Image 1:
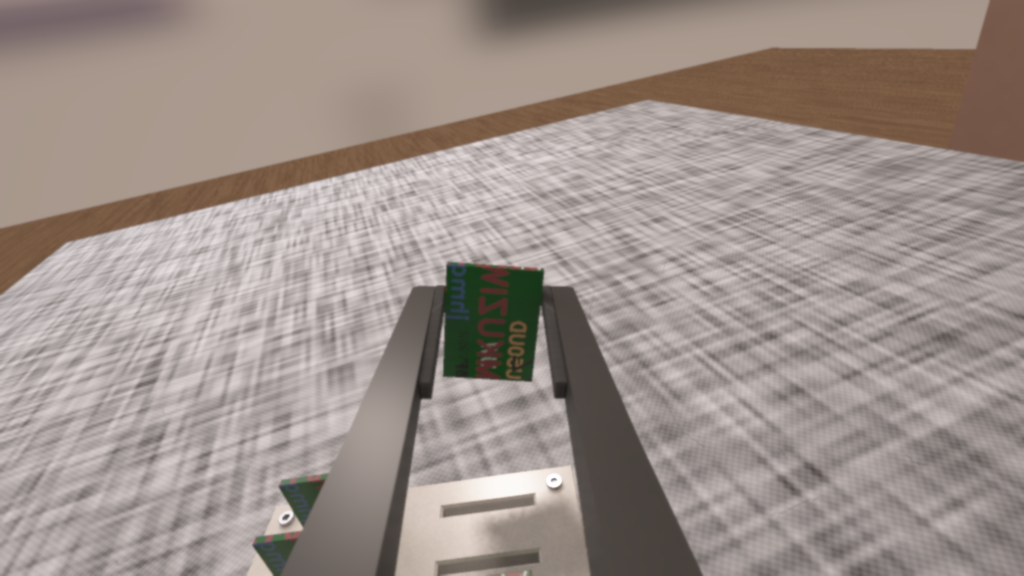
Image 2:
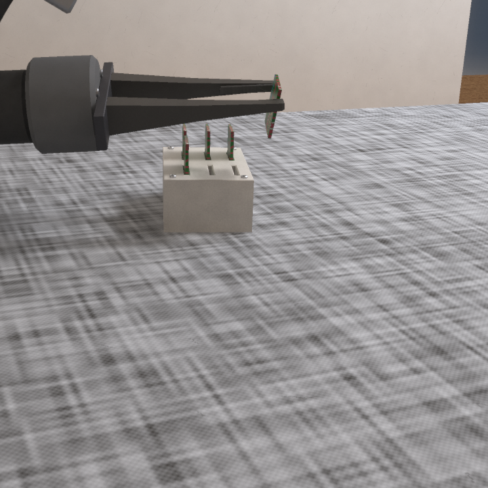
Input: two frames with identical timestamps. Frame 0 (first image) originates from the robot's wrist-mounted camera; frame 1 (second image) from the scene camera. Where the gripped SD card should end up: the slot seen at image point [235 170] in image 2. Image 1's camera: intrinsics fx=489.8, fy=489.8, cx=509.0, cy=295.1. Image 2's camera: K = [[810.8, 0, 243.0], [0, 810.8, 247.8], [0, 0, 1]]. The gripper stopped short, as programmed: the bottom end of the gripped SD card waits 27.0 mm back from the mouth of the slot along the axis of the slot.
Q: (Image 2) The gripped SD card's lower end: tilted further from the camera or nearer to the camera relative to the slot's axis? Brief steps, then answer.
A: If it were straight, the gripped SD card would be seen about 78° from end-on
It's seen about 66° from end-on
Its top leans 78 - 66 = 12° nearer to the camera, so its lower end points further from the camera
Final answer: Further

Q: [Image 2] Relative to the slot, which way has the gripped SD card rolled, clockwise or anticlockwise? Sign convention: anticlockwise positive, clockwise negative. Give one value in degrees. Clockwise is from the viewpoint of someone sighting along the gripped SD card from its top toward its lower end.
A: -1

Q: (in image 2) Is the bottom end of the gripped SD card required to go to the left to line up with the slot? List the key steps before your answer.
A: Lower end at [267, 129], slot at [235, 170]
Gap along the axis ≈ 27.0 mm
Pushed straight in, it lands at [265, 172]
Its miss has a component of 30.7 px to the right
Scale that way ≈ 1.58 px/mm
Offset = 30.7 / 1.58 = 19.4 mm
Final answer: Yes

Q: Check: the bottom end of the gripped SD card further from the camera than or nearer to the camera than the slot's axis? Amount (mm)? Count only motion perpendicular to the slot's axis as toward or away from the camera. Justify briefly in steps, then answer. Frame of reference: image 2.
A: Image 2: lower end at [267, 129], slot at [235, 170]
Image 1: lower end at [487, 377], slot at [487, 505]
Let g be the gap along the axis, d the offset away from image 2's camera, and s the offset to the right in image 2
s ≈ 19.5 mm
In image 2 it looks 25.4 mm out along the axis: 0.97 g + 0.25 d = 25.4
In image 1 it looks 9.2 mm across the axis (right is positive): -0.94 d + 0.35 s = 9.2
Solving: g = 26.8 mm, d = -2.5 mm
Final answer: 2.5 mm nearer

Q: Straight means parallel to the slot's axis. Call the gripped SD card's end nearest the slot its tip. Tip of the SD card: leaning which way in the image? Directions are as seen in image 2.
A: Left

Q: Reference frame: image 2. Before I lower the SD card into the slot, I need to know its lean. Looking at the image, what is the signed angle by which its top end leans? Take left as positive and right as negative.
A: -9°
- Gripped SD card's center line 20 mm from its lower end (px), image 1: [492, 310]
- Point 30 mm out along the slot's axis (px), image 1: [464, 423]
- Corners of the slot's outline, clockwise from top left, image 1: [442, 507], [533, 494], [534, 503], [441, 516]
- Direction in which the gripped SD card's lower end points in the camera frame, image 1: [-0.08, 0.92, 0.38]
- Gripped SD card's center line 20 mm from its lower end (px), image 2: [274, 100]
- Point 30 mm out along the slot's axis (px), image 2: [236, 123]
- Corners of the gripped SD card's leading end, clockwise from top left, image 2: [264, 121], [267, 121], [271, 138], [267, 138]
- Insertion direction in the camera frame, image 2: [-0.03, 0.94, 0.34]
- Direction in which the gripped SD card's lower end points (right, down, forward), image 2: [-0.18, 0.82, 0.54]
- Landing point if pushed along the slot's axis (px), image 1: [504, 447]

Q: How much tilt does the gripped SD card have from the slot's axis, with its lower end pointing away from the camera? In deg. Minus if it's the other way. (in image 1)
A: -5
